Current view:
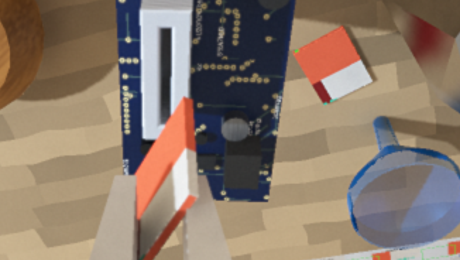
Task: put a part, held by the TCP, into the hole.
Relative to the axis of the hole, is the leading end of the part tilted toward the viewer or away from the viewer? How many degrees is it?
away, 1 degree

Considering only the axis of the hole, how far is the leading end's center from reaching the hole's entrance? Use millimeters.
10.2 mm

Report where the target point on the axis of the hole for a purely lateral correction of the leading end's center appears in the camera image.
(163, 105)

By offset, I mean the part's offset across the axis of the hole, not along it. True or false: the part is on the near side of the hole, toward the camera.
False

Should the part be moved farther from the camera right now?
No

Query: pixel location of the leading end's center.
(161, 139)

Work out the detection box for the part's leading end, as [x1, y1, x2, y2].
[133, 95, 192, 179]

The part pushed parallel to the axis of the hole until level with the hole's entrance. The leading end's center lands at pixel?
(163, 113)

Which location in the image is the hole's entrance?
(165, 80)

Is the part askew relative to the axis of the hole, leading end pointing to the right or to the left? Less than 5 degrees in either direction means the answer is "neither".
neither

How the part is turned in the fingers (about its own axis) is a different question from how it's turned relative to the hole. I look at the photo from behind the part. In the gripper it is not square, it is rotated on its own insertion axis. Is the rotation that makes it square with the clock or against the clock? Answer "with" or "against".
against

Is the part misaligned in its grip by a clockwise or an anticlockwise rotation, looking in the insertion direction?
Clockwise

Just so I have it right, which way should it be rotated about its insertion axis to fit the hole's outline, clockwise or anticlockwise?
Anticlockwise

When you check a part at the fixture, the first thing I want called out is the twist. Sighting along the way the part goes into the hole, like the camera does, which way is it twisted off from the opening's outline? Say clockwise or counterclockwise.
clockwise

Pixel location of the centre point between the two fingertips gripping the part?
(160, 201)
